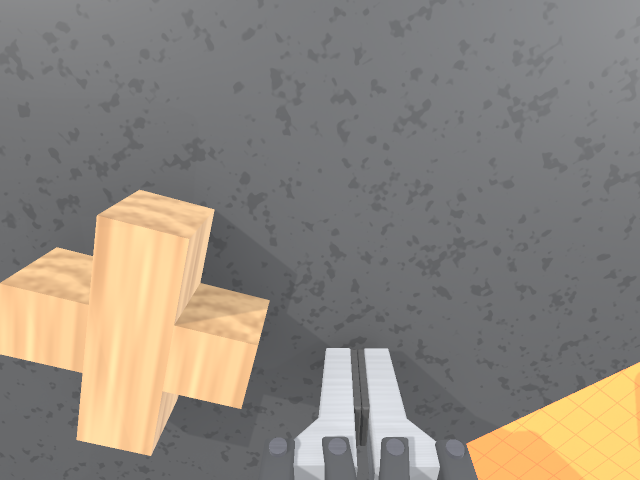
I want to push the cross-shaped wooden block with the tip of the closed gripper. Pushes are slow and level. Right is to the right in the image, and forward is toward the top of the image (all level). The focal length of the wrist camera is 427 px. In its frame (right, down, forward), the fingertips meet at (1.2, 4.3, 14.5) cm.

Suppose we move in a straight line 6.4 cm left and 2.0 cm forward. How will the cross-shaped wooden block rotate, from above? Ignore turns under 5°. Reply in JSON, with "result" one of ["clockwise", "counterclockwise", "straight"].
{"result": "straight"}

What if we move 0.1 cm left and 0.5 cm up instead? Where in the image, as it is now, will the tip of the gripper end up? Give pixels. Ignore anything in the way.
(352, 377)

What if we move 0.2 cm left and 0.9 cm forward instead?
(351, 344)
